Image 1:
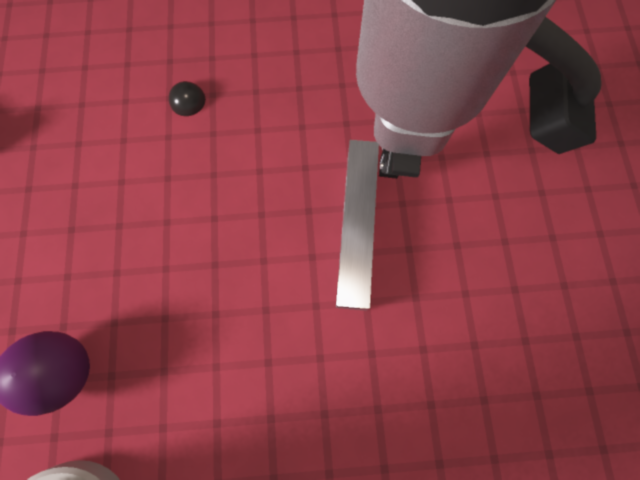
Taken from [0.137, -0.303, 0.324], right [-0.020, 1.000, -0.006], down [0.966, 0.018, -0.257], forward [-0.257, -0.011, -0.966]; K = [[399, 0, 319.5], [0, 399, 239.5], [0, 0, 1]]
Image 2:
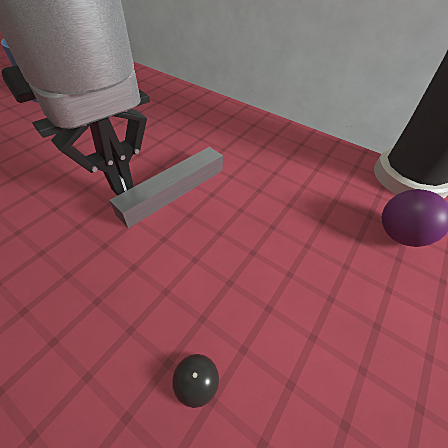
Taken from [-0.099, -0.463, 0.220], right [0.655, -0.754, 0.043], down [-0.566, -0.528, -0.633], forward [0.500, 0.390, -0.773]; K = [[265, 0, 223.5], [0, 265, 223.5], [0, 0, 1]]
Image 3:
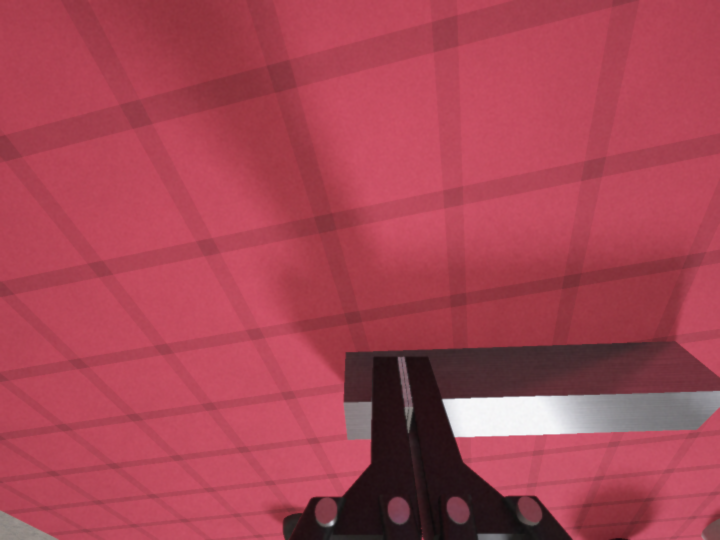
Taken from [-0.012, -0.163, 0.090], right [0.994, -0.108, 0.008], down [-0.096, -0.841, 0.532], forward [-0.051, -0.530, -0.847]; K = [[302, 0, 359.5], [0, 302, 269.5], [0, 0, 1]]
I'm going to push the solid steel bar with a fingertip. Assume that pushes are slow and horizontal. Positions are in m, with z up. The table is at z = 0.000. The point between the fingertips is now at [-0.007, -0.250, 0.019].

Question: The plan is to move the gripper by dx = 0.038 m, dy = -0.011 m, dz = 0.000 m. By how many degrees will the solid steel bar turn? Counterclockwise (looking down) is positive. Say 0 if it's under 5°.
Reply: 0

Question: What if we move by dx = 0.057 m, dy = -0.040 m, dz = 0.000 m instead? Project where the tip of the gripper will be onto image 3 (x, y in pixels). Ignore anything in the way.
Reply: [543, 425]

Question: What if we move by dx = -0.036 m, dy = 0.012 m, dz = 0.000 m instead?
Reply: [289, 355]

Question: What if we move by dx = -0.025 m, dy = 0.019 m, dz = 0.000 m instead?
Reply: [320, 339]

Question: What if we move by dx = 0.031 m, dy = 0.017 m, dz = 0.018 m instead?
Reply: [519, 376]
